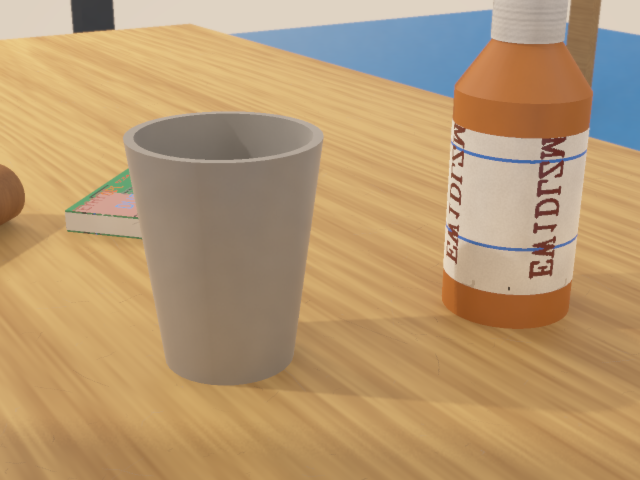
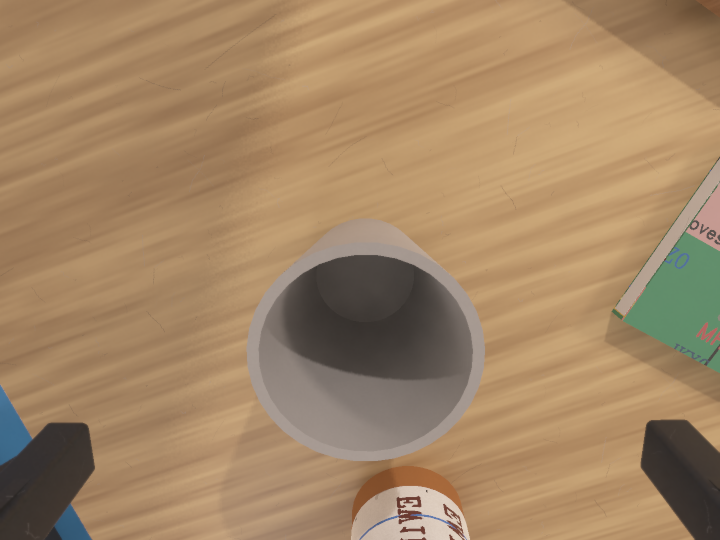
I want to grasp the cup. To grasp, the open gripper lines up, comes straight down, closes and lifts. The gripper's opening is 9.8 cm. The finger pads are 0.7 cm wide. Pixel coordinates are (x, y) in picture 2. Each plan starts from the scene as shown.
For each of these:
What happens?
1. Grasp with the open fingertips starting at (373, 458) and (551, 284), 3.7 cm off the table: The fingers miss it, and close on air.
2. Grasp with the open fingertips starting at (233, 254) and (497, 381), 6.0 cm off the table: It's held firmly, and lifts cleanly.
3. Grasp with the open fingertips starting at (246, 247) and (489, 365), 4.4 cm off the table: It's held firmly, and lifts cleanly.
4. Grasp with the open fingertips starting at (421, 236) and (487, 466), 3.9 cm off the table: A finger hits the cup on the way in.
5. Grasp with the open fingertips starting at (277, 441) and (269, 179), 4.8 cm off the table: It slips out as the fingers close.
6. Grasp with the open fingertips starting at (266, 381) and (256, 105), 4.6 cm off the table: A finger catches its edge, and pushes it aside.
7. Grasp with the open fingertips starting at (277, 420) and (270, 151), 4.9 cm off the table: A finger catches its edge, and pushes it aside.
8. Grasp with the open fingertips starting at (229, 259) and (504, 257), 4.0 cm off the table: It's held firmly, and lifts cleanly.
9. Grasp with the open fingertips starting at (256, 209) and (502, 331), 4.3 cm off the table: It's held firmly, and lifts cleanly.
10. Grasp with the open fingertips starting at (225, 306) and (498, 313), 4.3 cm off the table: It's held firmly, and lifts cleanly.
